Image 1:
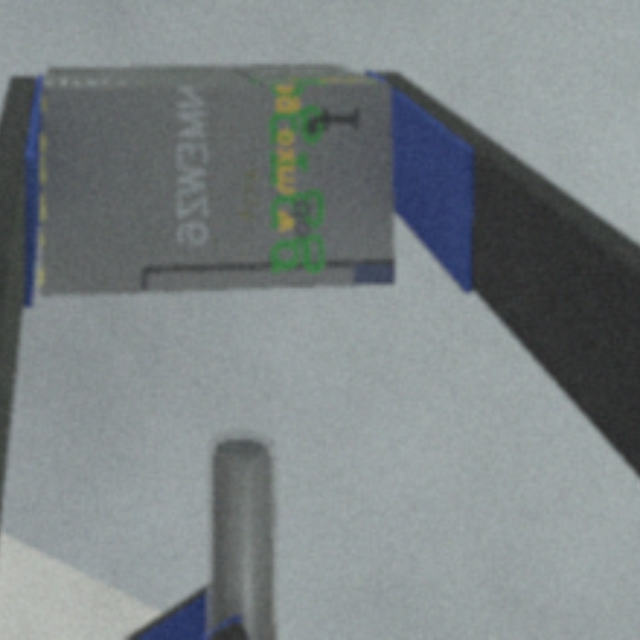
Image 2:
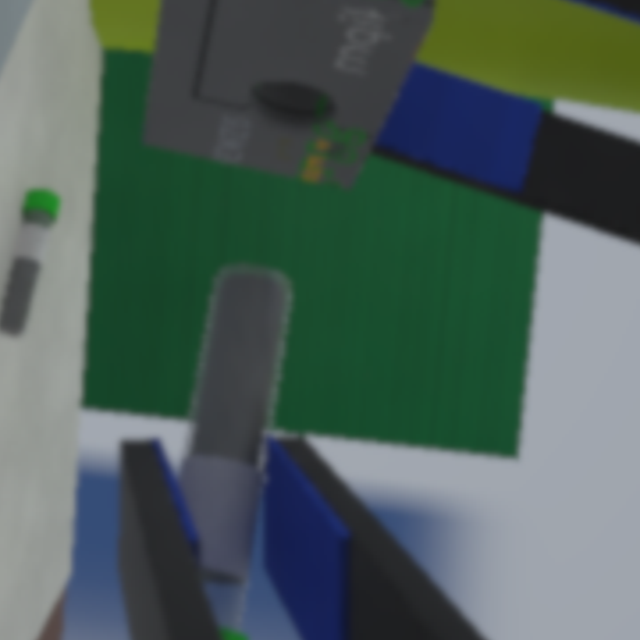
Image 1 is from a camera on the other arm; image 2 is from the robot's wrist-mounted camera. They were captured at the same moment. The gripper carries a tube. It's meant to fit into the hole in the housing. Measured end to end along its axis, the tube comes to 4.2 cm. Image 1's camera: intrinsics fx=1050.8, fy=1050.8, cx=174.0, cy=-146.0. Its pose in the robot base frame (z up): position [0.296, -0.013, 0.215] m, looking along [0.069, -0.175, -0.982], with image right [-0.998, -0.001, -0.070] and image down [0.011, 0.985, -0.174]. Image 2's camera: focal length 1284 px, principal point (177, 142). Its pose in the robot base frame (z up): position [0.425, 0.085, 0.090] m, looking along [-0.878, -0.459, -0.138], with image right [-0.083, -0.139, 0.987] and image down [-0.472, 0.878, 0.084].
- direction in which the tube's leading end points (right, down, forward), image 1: [0.00, -0.99, 0.13]
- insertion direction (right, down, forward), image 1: [0.00, -0.99, 0.11]

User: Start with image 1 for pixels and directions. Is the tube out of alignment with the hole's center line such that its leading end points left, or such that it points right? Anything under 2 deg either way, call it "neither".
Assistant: neither
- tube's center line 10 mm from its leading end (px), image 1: (242, 533)
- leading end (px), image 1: (242, 442)
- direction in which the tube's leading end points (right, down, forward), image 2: [0.18, -0.87, 0.46]
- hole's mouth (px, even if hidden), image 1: (229, 264)
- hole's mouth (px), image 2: (291, 108)
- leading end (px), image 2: (254, 278)
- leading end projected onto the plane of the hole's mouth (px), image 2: (286, 113)
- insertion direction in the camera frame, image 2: [0.20, -0.87, 0.45]
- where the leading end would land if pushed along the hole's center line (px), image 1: (240, 262)
